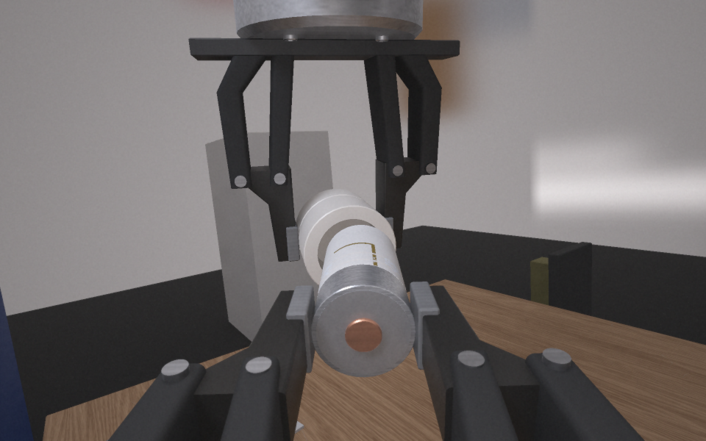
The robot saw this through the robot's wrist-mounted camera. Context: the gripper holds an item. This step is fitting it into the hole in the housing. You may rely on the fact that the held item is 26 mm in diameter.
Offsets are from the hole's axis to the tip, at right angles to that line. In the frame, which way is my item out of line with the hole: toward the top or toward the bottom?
top

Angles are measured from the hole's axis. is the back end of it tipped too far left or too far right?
left

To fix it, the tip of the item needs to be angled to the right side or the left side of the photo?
It needs to be angled to the left side.

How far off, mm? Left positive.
-1.2 mm

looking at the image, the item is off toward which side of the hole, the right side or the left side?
the right side

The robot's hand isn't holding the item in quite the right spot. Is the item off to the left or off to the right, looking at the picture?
It's off to the right.
